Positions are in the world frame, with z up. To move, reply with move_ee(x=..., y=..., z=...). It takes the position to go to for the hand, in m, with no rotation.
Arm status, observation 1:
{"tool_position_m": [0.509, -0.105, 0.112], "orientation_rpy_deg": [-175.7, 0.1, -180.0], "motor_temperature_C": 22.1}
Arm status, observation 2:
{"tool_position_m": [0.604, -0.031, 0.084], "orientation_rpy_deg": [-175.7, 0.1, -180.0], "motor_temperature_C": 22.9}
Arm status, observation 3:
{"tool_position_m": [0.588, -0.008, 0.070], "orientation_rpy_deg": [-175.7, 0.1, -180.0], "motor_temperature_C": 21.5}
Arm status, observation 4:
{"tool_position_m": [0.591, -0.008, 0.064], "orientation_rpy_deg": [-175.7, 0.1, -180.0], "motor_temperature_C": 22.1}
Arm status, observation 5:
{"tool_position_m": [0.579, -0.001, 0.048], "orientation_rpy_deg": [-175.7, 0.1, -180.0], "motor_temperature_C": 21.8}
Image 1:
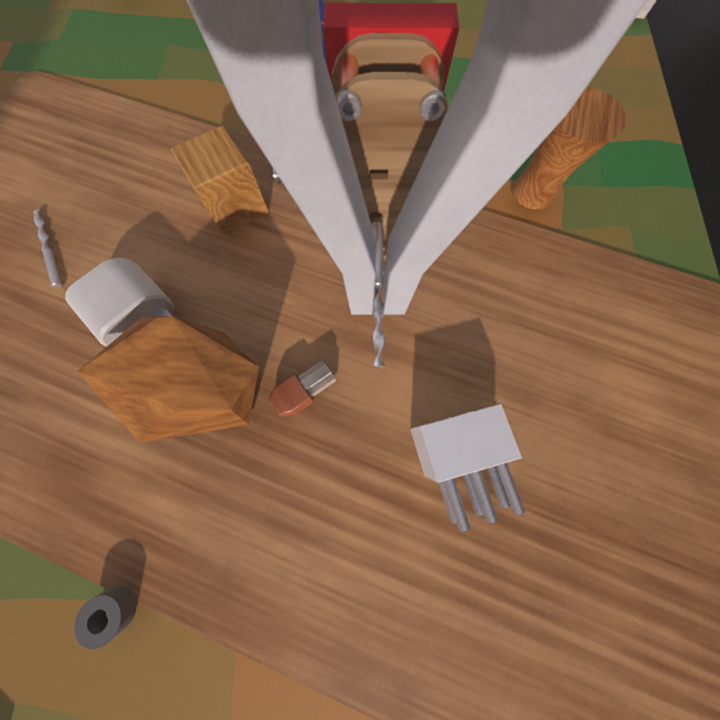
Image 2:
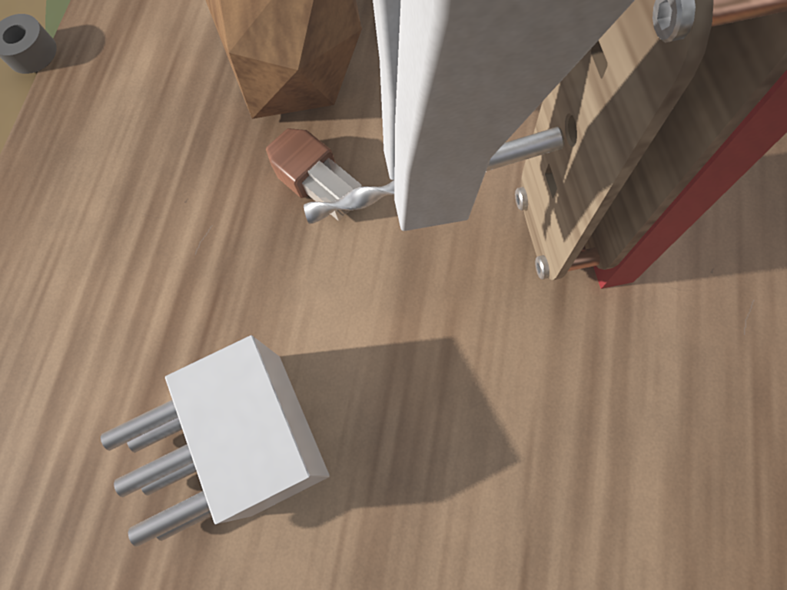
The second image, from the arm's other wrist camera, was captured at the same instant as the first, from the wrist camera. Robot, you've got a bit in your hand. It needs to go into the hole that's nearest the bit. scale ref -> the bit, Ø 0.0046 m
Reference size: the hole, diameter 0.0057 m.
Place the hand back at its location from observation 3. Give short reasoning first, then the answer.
Now at [0.579, -0.001, 0.048]
Move by [0.009, -0.007, 0.022]
x: 0.579 + 0.009 = 0.588
y: -0.001 - 0.007 = -0.008
z: 0.048 + 0.022 = 0.070
Answer: move_ee(x=0.588, y=-0.008, z=0.070)
